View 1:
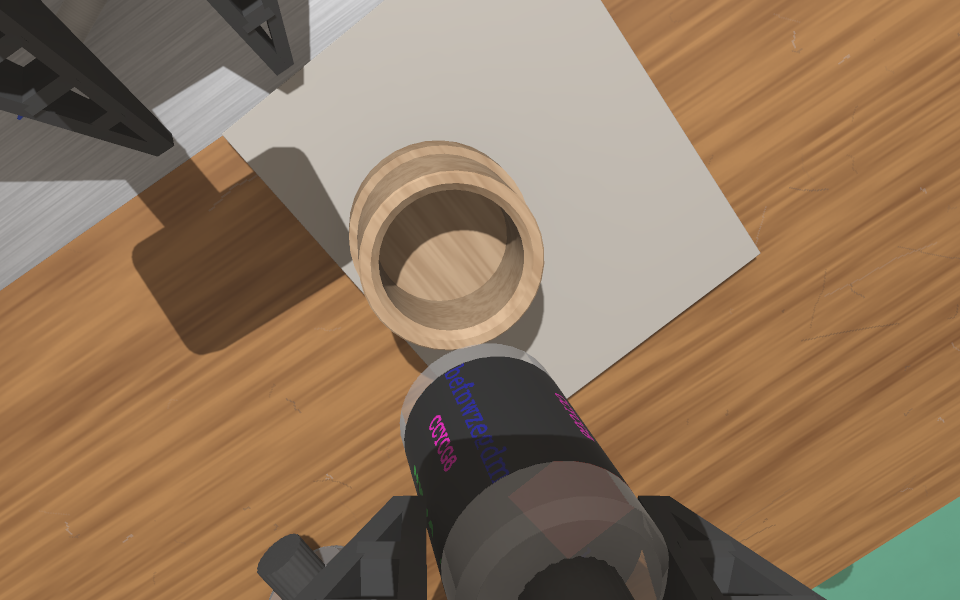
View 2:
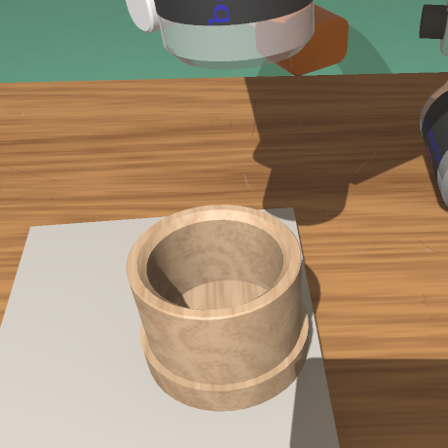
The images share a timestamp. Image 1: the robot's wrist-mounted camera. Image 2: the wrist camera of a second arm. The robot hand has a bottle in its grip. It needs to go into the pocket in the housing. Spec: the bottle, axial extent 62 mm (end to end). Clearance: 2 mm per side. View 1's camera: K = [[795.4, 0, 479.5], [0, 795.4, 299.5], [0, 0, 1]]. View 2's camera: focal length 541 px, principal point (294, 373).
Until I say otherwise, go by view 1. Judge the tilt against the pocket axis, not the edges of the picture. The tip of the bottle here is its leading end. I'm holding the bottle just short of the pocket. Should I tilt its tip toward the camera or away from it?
Away from the camera.

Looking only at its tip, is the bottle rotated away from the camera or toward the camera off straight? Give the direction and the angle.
Toward the camera, 4°

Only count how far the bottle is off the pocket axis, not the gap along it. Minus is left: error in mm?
-6.0 mm

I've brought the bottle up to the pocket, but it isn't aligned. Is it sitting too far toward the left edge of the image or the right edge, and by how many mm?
The left edge, 6.0 mm

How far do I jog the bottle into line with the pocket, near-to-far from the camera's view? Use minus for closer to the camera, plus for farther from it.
-14.8 mm

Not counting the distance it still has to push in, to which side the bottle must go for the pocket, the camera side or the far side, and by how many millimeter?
To the camera side, 14.8 mm.

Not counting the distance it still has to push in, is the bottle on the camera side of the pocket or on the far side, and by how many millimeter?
On the far side, 14.8 mm.

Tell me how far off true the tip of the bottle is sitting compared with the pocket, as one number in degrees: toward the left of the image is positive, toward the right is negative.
4°

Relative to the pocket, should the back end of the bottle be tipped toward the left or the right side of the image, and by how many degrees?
Toward the left side, 4 degrees
